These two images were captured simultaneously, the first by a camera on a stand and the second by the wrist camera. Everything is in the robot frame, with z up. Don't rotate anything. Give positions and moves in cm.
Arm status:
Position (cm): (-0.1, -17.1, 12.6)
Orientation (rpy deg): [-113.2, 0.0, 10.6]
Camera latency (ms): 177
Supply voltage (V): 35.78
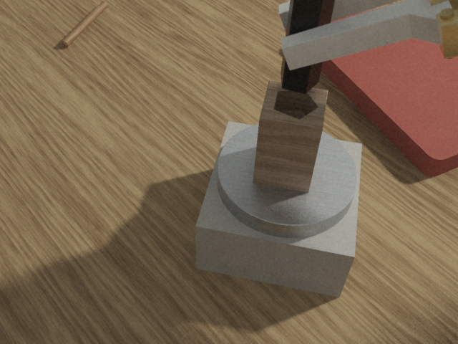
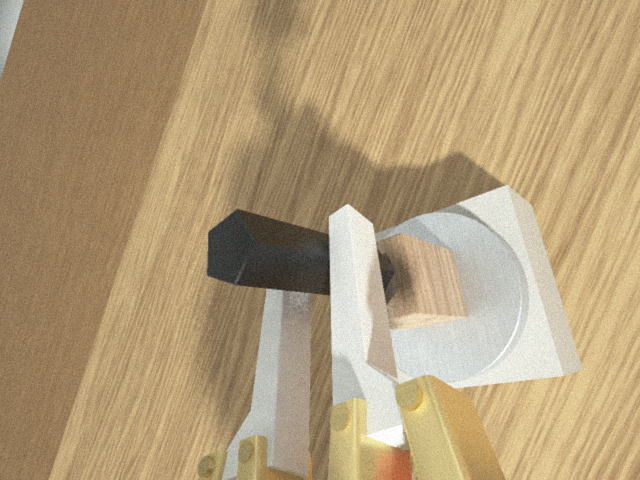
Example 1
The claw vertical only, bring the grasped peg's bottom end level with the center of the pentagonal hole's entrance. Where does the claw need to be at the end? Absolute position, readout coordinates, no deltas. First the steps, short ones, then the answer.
Now at (-0.1, -17.1, 12.6)
Move by (0.0, 0.0, -0.9)
x: -0.1 + 0.0 = -0.1
y: -17.1 + 0.0 = -17.1
z: 12.6 - 0.9 = 11.7
Answer: (-0.1, -17.1, 11.7)
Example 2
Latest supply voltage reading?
35.78 V
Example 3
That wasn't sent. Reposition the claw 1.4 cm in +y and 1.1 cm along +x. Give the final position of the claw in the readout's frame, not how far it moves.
(1.0, -15.7, 12.6)
